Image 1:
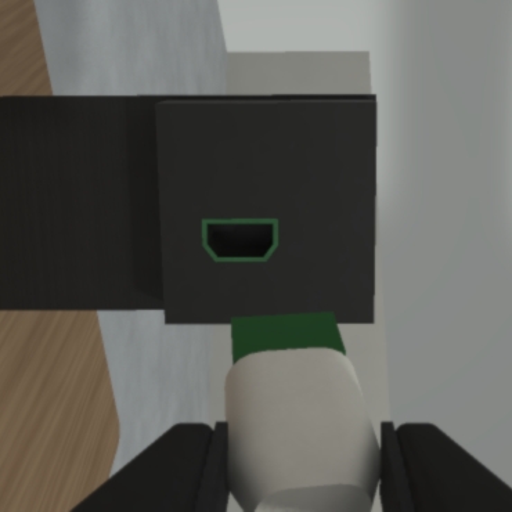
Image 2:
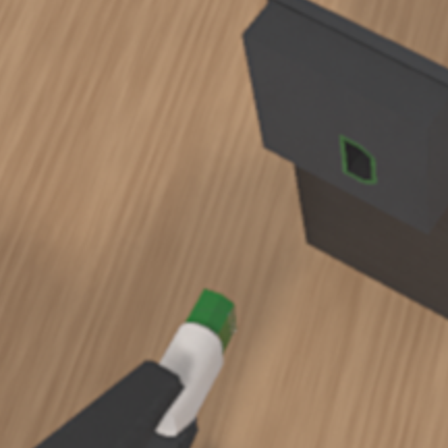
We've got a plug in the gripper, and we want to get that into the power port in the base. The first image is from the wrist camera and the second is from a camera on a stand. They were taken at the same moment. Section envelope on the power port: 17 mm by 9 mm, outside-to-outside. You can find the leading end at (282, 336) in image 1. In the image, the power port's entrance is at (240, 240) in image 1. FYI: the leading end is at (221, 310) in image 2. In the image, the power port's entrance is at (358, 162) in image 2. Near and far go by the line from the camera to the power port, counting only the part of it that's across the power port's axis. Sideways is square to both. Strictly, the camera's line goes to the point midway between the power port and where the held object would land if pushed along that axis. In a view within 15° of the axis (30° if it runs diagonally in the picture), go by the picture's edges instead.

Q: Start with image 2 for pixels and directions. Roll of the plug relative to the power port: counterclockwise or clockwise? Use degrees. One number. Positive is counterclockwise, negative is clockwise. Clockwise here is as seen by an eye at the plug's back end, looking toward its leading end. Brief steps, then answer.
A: Across its leading end, its midline runs from (206, 305) to (236, 315)
Matched to the power port, that would run from (206, 305) to (236, 315)
So it's rolled about 0°
Answer: 0
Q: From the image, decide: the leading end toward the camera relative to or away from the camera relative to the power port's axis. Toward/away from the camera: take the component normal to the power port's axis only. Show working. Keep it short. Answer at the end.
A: Image 2: leading end at (221, 310), power port at (358, 162)
Image 1: leading end at (282, 336), power port at (240, 240)
Let g be the gap along the axis, d the offset away from image 2's camera, and s the offset to the right in image 2
s ≈ -5.6 mm
In image 2 it looks 51.3 mm out along the axis: 0.9 g + 0.43 d = 51.3
In image 1 it looks 11.7 mm across the axis (right is positive): -1.0 d - 0.01 s = 11.7
Solving: g = 62.6 mm, d = -11.6 mm
Answer: toward
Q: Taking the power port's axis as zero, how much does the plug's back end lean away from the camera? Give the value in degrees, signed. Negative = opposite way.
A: -11
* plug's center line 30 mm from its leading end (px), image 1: (307, 480)
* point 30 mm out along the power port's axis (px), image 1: (226, 277)
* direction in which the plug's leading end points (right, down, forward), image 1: [-0.13, -0.35, 0.93]
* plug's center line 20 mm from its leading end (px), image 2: (187, 372)
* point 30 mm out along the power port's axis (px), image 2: (299, 242)
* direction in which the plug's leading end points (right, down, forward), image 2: [0.34, -0.76, 0.56]
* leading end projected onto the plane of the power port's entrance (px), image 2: (353, 135)
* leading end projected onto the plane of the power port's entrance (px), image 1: (290, 236)
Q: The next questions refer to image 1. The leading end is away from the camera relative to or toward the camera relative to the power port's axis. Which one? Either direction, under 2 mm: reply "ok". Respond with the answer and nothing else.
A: toward
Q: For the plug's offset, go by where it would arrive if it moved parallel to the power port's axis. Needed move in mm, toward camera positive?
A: -3.8 mm
